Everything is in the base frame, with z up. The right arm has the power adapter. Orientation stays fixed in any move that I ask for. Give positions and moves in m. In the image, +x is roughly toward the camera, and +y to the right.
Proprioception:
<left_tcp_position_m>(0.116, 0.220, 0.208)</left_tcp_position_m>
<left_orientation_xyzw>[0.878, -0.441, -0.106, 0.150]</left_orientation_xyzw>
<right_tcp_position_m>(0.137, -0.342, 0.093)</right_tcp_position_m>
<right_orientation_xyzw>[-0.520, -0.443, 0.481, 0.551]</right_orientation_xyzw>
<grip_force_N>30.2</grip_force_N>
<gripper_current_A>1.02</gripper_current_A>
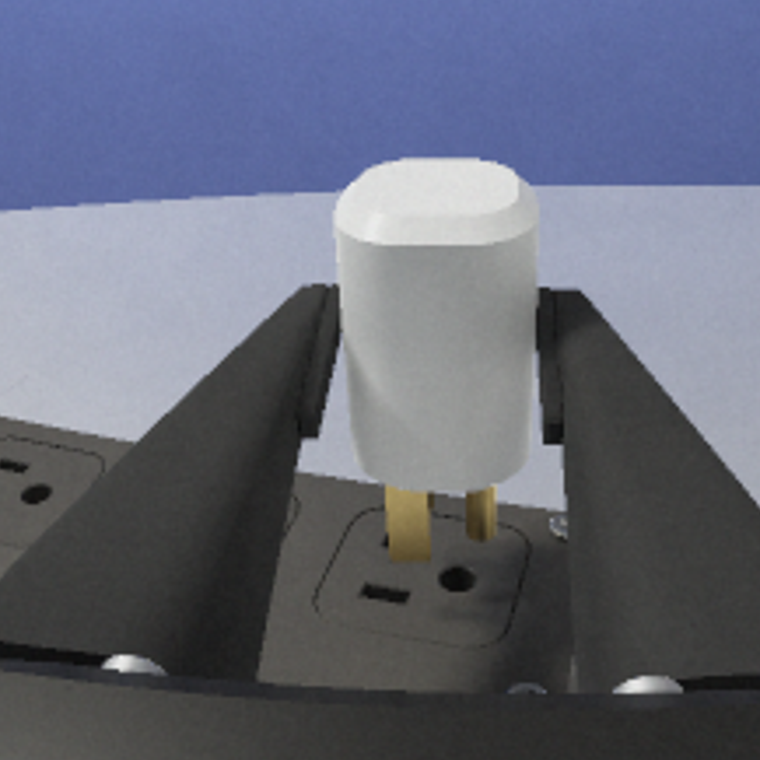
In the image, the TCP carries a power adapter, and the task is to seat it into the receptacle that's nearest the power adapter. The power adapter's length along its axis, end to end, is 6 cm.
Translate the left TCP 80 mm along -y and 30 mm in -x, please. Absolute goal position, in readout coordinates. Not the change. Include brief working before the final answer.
Now at (0.116, 0.220, 0.208)
Move by (-0.030, -0.080, 0.000)
x: 0.116 - 0.030 = 0.086
y: 0.220 - 0.080 = 0.140
z: 0.208 + 0.000 = 0.208
Answer: (0.086, 0.140, 0.208)

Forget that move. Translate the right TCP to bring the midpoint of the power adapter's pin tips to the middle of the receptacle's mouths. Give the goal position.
(0.135, -0.345, 0.082)

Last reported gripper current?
1.02 A
